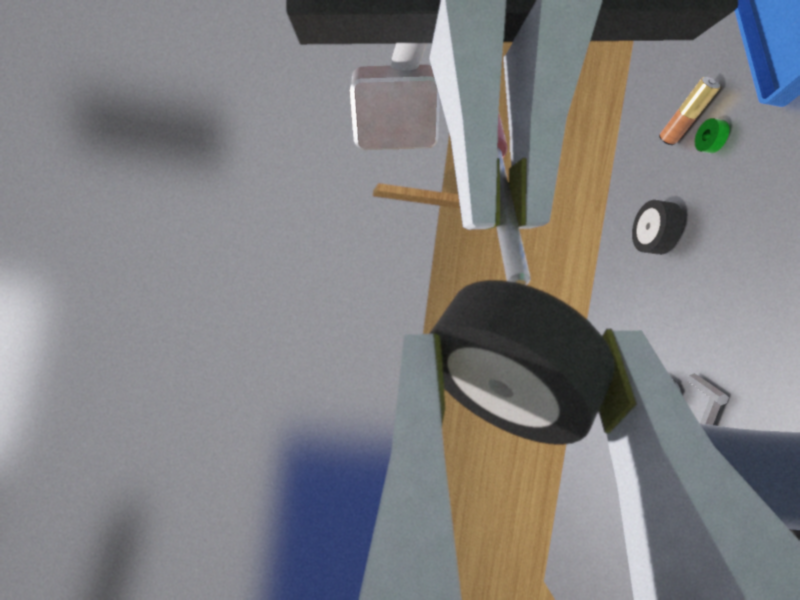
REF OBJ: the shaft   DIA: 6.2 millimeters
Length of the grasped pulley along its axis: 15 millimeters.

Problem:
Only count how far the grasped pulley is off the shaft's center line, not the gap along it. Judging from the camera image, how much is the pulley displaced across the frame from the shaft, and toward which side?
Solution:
1.0 mm toward the left

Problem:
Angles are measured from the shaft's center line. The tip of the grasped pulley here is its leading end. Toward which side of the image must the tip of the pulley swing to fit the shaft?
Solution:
Left

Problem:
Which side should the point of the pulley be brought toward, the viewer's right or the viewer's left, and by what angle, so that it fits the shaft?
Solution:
The viewer's left, 32°

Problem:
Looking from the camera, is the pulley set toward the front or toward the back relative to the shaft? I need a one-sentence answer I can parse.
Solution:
It is set toward the front.

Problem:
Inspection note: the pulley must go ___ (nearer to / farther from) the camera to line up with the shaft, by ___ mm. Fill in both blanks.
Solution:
Farther from, 1.8 mm
